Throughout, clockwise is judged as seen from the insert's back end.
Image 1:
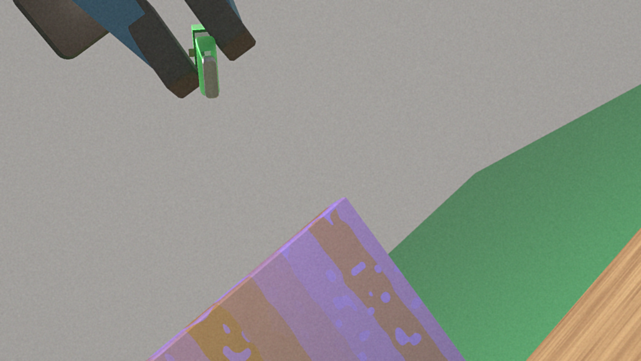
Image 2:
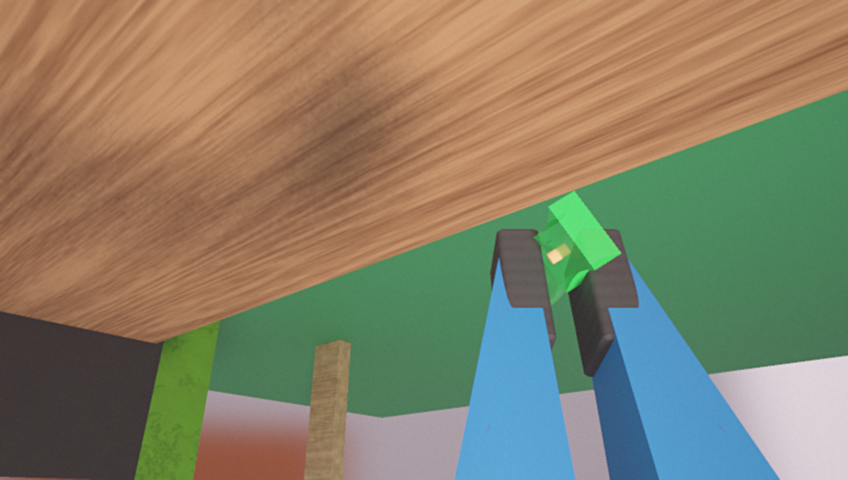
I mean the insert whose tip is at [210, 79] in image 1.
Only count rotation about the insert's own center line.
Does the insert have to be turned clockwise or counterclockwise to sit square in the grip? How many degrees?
32° clockwise
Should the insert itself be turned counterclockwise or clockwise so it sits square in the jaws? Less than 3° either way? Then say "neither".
Clockwise
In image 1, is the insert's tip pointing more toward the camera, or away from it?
Toward
